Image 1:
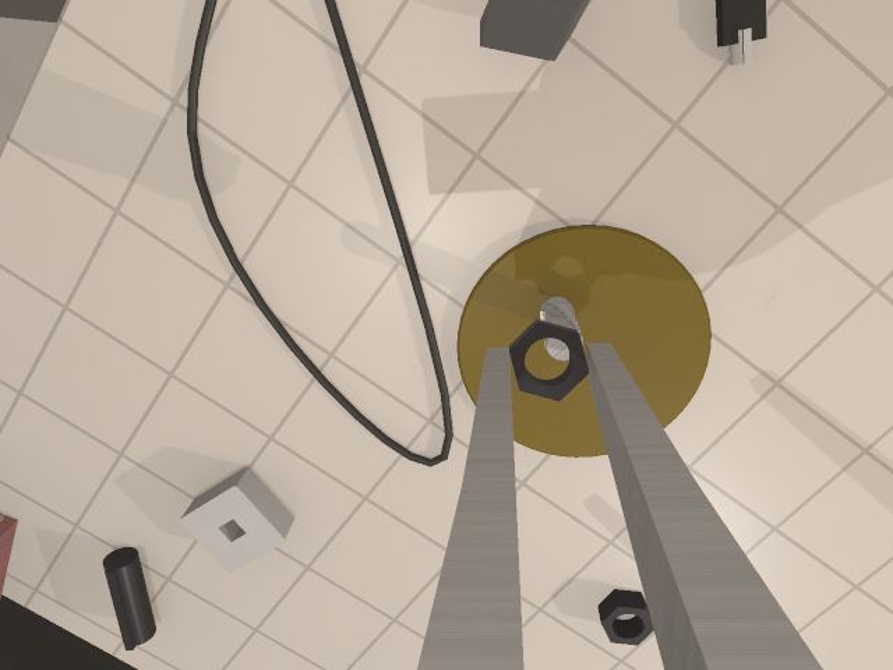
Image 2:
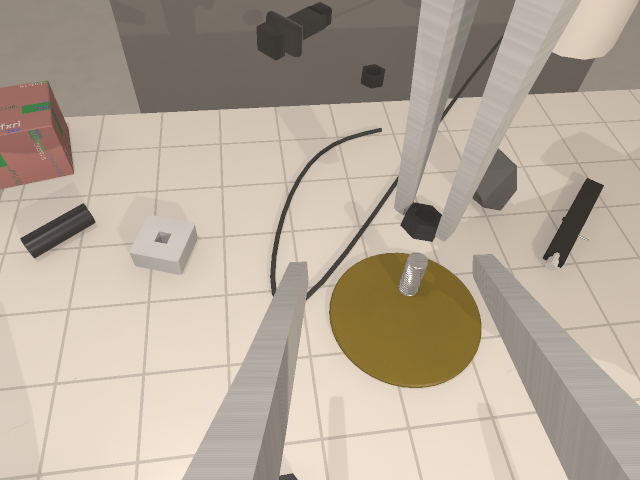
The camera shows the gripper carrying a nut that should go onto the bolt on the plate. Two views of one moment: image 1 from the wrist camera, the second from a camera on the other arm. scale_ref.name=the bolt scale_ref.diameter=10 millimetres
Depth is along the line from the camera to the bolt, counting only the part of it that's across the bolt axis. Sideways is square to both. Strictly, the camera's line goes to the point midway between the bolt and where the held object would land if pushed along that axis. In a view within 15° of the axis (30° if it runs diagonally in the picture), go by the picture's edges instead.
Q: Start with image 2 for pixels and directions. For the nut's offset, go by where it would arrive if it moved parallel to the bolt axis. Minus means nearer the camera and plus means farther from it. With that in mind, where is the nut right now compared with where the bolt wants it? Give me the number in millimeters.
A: +5.2 mm

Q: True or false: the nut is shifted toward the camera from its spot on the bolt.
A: False

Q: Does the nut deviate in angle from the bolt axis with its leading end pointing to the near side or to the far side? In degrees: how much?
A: near side, 14°

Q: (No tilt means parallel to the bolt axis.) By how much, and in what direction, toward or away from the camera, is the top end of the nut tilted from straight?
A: 14° away from the camera
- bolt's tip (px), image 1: [564, 344]
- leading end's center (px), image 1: [546, 356]
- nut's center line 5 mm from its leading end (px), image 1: [547, 359]
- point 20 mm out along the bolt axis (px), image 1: [572, 377]
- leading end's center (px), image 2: [419, 229]
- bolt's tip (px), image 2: [417, 260]
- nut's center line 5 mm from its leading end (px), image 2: [423, 220]
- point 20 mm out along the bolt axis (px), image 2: [427, 233]
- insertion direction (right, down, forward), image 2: [-0.04, 0.61, 0.79]
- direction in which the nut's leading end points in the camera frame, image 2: [-0.23, 0.73, 0.64]
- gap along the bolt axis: 15.2 mm
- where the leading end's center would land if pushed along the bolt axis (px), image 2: [412, 249]
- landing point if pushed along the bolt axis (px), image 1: [542, 332]
